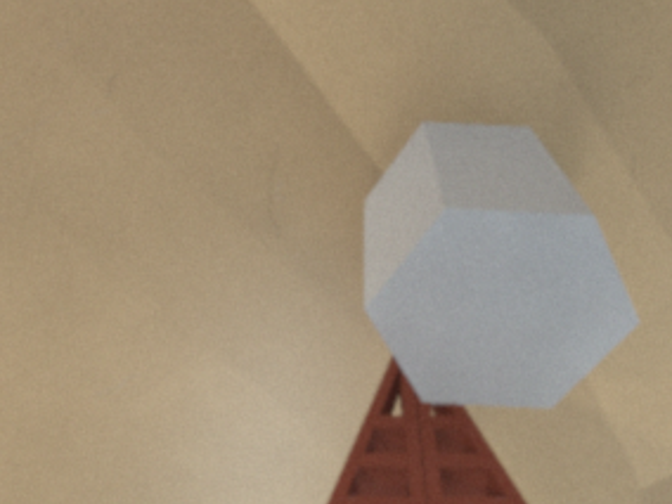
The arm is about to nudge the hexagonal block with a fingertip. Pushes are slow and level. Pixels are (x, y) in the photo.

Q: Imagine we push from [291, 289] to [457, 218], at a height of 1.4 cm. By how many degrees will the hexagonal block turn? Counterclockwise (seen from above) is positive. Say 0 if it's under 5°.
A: -29

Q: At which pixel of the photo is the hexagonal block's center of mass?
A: [481, 252]

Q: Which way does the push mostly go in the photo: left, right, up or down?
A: right
